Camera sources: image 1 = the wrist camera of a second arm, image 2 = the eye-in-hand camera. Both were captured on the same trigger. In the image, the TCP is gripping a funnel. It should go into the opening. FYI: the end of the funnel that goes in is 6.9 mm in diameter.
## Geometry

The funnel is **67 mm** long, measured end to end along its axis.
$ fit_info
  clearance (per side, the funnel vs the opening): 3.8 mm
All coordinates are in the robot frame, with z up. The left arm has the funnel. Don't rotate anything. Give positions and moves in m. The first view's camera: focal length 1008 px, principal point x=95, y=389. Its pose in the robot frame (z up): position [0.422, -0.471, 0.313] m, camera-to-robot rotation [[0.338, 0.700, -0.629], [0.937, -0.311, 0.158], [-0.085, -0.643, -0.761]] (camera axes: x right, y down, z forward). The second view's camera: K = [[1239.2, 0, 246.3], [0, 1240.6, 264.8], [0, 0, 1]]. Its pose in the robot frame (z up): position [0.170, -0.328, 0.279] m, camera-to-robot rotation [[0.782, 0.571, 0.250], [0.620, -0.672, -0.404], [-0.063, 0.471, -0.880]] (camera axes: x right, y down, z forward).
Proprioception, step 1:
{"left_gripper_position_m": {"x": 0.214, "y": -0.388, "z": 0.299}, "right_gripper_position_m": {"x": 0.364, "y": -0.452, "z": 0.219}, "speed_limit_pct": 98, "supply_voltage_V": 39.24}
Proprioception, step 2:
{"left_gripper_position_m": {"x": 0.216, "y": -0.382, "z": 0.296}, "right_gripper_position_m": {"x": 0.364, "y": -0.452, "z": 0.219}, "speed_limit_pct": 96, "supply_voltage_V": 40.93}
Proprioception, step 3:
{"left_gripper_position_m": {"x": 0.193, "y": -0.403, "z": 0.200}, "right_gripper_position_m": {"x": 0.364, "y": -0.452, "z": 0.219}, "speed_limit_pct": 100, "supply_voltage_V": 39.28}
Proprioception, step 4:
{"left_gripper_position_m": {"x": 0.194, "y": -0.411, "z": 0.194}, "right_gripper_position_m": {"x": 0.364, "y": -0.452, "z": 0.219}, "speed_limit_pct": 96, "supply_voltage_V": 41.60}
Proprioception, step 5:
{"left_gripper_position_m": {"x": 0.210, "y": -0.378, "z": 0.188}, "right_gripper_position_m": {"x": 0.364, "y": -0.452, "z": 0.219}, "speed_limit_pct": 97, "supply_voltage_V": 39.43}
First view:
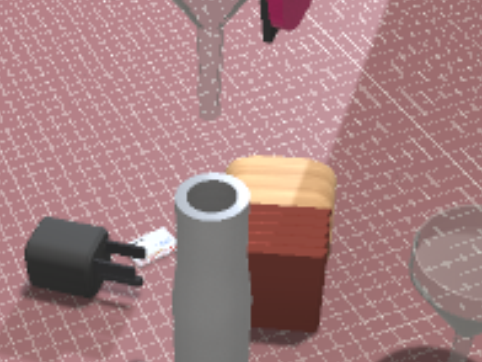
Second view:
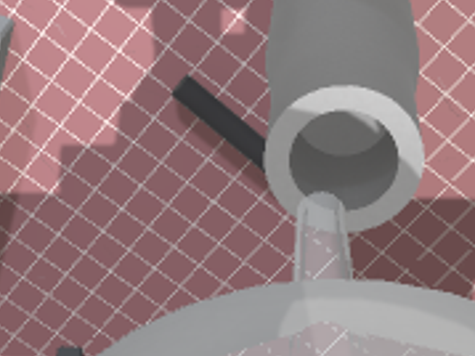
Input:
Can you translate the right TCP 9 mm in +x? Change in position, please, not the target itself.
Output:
{"x": 0.009, "y": 0.000, "z": 0.000}

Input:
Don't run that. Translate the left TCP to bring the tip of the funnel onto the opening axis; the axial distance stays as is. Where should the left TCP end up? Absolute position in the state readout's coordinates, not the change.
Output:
{"x": 0.215, "y": -0.379, "z": 0.188}

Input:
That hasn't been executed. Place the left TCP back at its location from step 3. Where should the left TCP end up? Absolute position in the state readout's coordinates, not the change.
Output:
{"x": 0.193, "y": -0.403, "z": 0.200}
